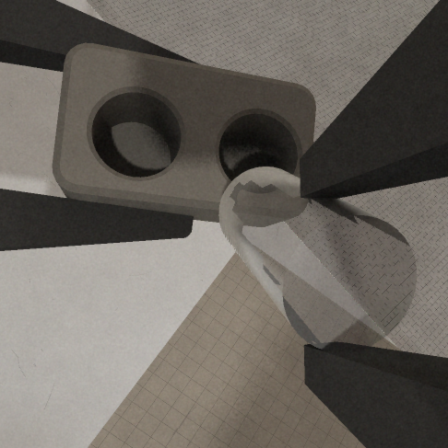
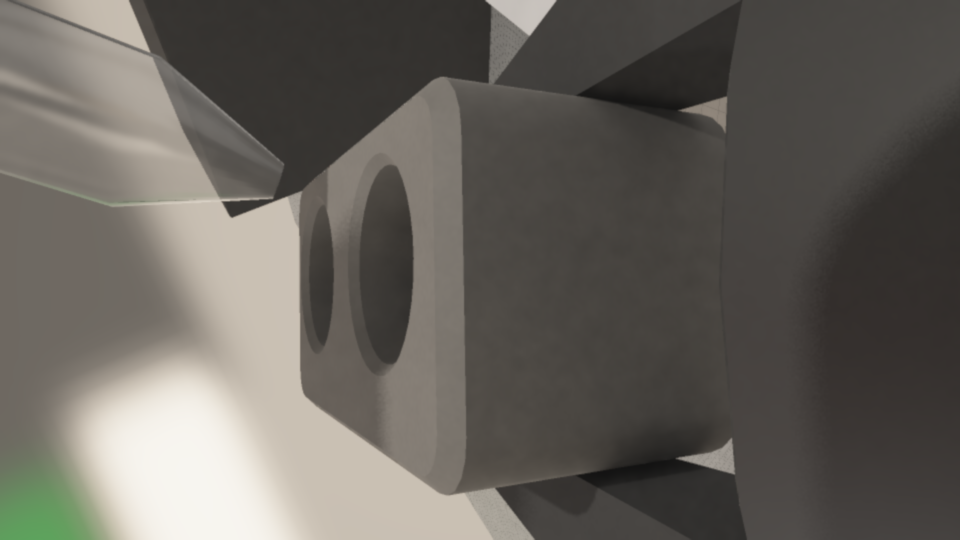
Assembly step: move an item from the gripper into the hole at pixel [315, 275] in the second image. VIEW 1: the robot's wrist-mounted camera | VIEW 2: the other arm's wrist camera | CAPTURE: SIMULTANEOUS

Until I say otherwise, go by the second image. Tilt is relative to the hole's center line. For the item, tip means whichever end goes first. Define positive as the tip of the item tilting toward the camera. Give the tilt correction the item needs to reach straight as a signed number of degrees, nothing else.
-4.3

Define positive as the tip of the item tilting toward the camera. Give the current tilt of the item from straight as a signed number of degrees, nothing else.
4.3

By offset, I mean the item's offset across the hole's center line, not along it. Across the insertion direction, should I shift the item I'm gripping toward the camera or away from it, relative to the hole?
I should shift it away from the camera.

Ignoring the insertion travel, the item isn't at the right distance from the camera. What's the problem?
It's too close to the camera.

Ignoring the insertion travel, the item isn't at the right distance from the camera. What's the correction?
Move it farther from the camera.

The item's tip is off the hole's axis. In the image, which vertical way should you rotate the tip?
Up

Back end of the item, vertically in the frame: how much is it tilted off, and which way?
16.9°, up

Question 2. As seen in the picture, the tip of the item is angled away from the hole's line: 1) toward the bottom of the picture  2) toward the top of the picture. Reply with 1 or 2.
1

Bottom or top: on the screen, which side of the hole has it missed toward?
top
